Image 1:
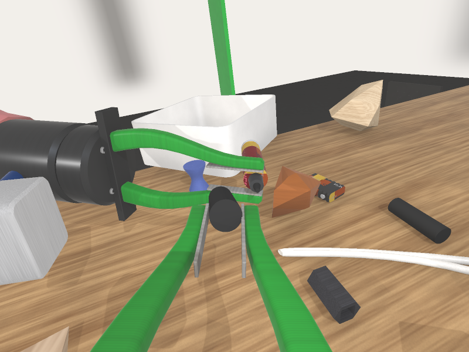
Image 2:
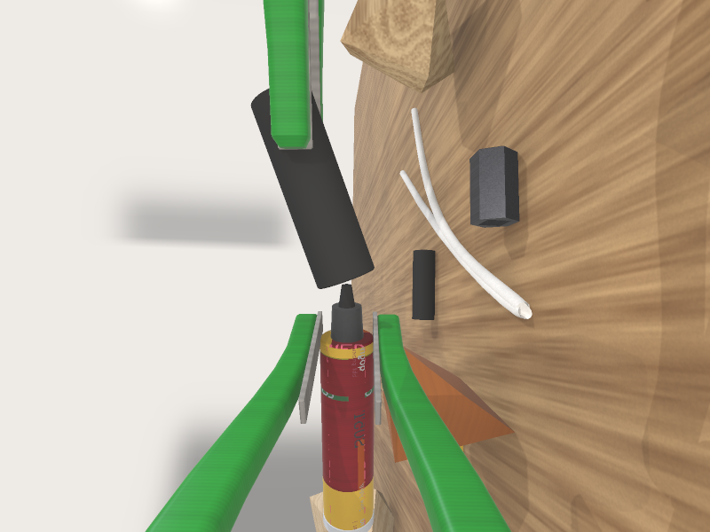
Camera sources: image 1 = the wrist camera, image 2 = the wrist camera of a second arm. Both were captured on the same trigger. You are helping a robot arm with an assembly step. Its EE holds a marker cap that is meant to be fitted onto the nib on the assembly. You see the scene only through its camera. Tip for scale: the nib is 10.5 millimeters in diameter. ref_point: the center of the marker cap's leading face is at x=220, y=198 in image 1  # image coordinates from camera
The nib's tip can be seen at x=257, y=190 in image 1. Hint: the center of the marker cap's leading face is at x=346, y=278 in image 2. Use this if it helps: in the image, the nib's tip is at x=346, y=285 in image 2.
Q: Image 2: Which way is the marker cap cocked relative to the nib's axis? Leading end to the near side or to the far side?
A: Near side
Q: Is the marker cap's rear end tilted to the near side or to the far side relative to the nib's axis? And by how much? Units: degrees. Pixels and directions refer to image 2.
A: Far side, 8°
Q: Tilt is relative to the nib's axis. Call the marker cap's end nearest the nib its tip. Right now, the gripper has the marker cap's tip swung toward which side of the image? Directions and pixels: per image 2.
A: Right
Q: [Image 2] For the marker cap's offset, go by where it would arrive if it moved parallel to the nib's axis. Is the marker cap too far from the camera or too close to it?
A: Too close to the camera, by 24 mm.
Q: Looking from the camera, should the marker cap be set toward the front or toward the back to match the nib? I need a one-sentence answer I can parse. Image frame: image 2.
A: It should be set toward the back.
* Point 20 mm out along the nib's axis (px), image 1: x=260, y=207
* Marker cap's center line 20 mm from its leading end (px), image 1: x=222, y=204
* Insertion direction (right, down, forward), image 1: [0.00, -0.42, 0.91]
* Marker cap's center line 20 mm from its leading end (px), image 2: x=318, y=202
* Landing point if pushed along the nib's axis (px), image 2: x=346, y=308
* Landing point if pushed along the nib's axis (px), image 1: x=221, y=192
